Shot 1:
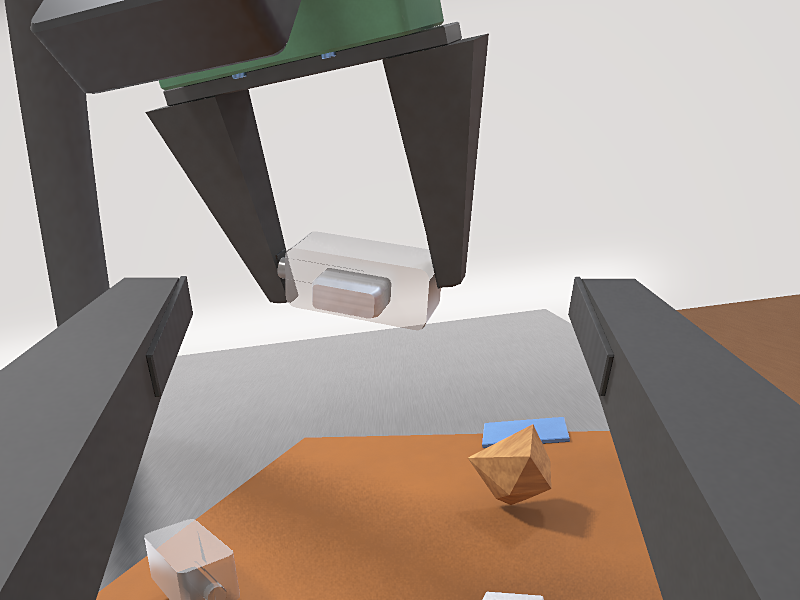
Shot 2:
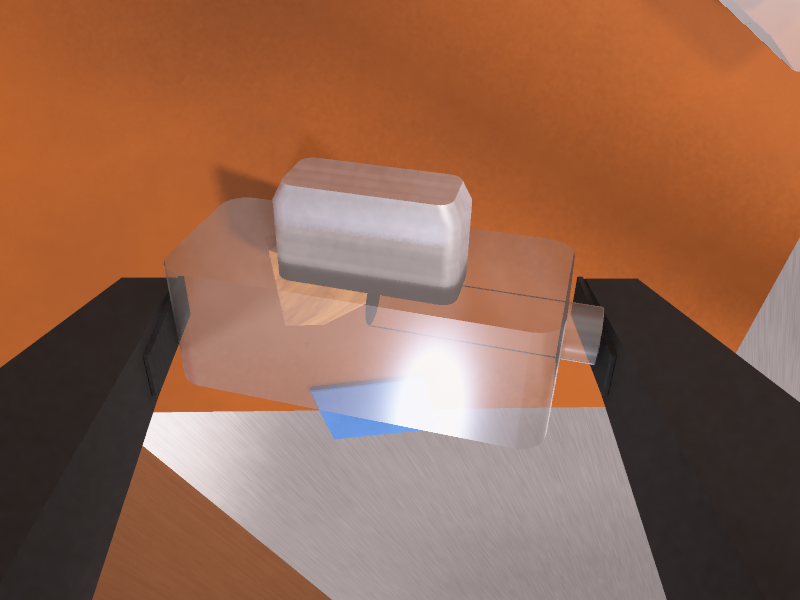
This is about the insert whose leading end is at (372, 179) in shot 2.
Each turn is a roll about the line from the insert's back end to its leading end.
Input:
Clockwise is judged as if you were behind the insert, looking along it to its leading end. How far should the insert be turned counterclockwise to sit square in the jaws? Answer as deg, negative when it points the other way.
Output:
-16

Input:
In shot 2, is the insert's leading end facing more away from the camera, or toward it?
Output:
toward

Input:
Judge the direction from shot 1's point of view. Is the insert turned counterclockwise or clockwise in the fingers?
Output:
clockwise
